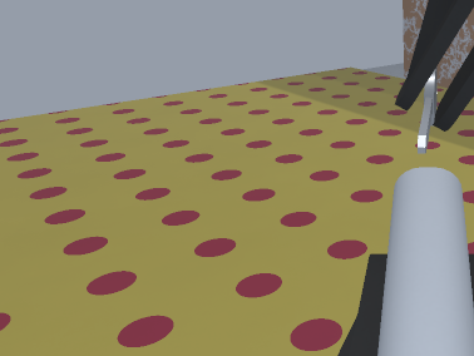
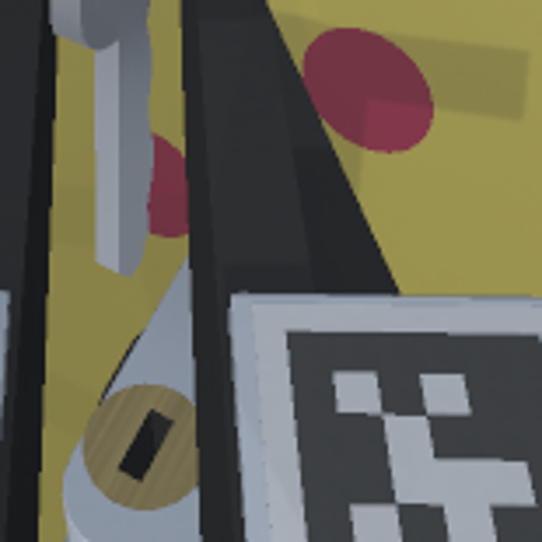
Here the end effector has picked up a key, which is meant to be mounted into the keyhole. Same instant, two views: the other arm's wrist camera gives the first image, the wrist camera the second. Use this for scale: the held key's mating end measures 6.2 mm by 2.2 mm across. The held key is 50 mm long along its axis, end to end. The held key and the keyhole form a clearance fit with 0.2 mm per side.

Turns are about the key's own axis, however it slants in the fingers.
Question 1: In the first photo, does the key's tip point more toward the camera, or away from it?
Toward
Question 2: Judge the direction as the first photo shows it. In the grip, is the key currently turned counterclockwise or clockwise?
Counterclockwise
